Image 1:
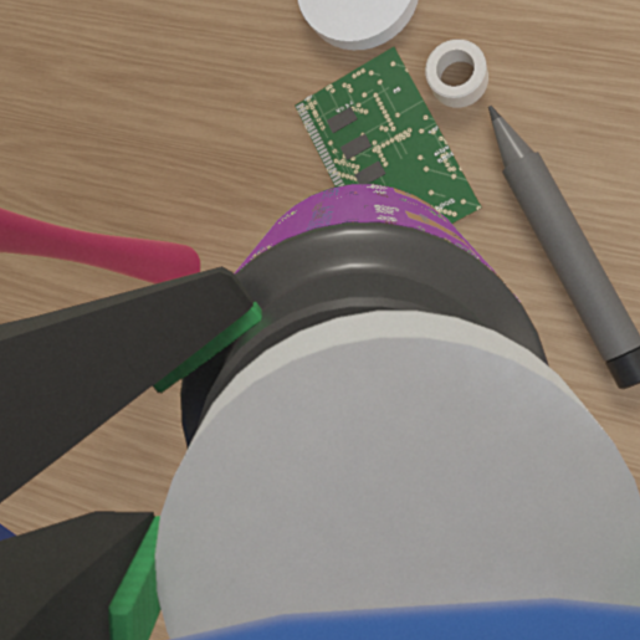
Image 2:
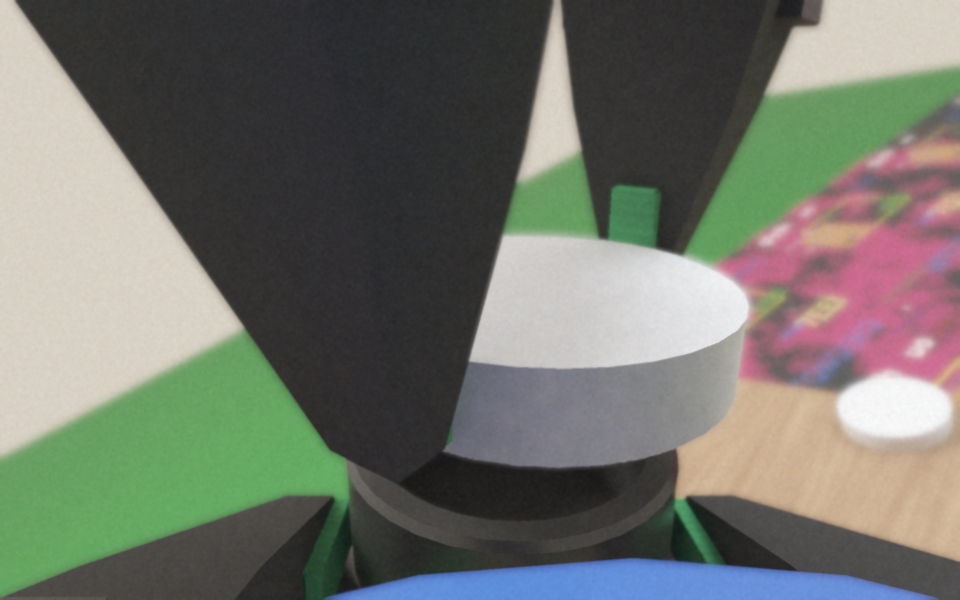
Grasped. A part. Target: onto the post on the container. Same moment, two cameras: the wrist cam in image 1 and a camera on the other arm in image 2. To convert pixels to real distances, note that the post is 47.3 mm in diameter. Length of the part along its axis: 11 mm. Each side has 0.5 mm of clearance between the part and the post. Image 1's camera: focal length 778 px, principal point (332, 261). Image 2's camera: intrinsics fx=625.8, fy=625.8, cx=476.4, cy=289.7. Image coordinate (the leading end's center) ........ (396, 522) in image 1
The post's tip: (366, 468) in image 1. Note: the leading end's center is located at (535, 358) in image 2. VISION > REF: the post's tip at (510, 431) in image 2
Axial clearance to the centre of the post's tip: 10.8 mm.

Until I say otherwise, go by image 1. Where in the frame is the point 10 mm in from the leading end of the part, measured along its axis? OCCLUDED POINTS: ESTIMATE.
(400, 568)
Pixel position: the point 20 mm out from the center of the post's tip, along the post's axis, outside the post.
(368, 548)
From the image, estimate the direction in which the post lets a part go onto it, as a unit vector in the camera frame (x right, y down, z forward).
[0.03, -0.18, 0.98]
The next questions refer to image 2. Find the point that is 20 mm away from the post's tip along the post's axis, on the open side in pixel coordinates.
(512, 302)
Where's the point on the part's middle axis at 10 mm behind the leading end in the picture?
(538, 291)
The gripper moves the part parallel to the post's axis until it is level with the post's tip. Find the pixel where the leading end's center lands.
(533, 424)
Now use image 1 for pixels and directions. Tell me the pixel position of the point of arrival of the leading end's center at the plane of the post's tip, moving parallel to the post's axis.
(392, 482)
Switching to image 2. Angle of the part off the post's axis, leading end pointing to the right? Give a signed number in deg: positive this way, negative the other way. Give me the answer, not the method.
0
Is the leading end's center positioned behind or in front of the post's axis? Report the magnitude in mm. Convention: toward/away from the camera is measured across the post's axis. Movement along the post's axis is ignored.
2.1 mm behind
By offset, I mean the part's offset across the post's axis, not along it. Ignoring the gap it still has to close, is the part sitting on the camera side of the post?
No
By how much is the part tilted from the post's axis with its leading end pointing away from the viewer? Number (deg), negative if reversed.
0
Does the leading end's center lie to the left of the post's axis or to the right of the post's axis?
Right
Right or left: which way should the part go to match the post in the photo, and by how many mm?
Left, 3.4 mm
